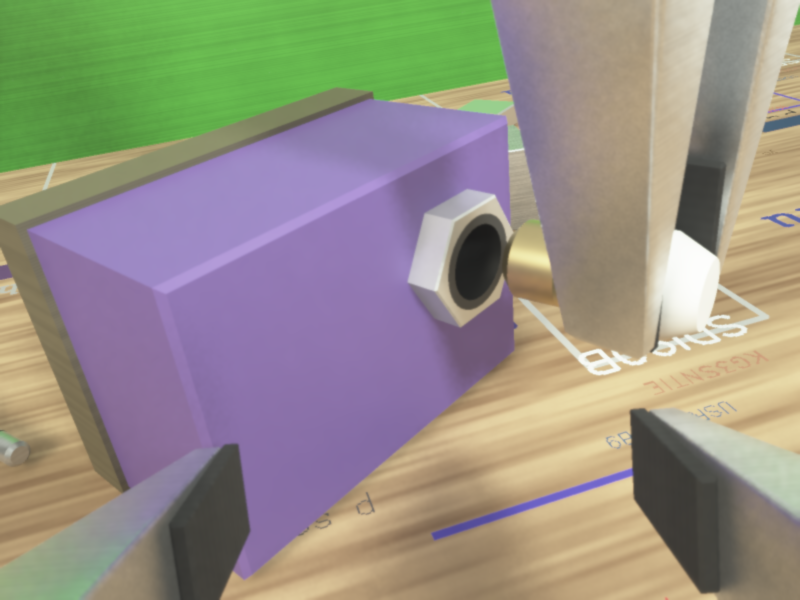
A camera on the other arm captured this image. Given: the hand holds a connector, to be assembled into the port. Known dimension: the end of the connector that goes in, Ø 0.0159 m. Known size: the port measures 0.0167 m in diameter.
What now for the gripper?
Swing the connector's tail end 3° down in the image and 5° towards the camera, pivoting on its tip. Move the connector 0.3 cm down in the image and 0.2 cm away from the camera. Then guide it straight in.
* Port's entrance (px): [478, 262]
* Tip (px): [515, 256]
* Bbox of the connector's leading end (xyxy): [502, 229, 527, 283]
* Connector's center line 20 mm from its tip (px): [612, 275]
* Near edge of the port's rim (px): [457, 256]
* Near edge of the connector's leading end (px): [503, 253]
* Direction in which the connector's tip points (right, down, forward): [-0.81, -0.21, 0.54]
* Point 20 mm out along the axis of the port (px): [562, 285]
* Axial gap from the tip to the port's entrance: 0.9 cm
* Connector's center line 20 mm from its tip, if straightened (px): [607, 280]
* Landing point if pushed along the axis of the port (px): [477, 246]
